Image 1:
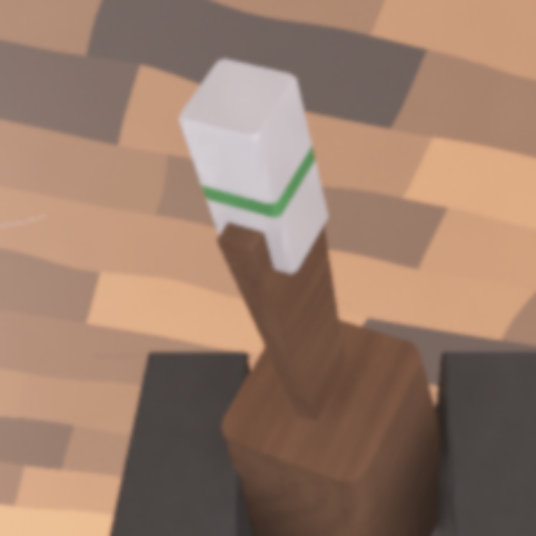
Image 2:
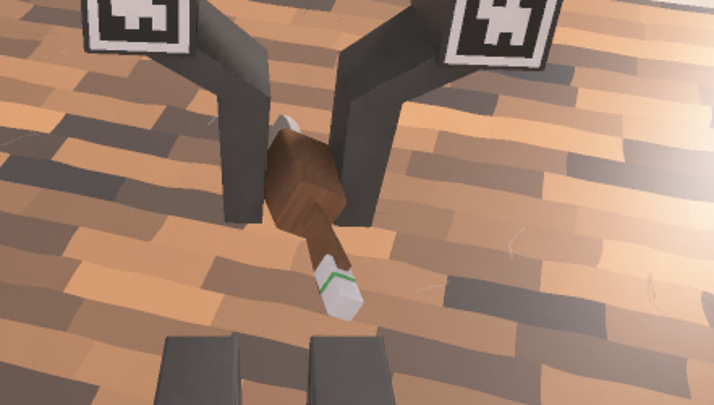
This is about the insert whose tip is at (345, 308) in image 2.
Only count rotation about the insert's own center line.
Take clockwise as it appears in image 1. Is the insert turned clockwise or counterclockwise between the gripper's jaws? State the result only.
clockwise
